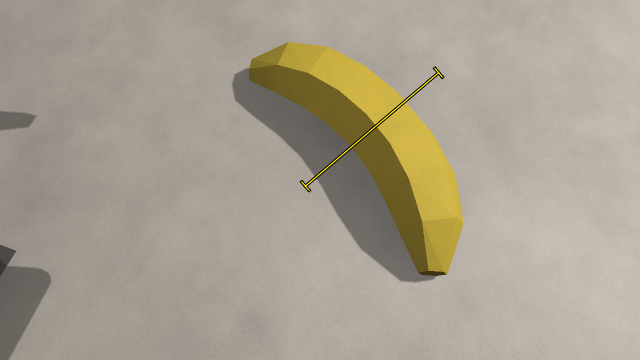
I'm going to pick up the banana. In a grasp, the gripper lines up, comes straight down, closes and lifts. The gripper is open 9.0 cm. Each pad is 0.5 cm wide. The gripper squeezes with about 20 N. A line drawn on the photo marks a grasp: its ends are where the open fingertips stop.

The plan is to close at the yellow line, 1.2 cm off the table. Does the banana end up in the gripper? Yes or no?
Yes
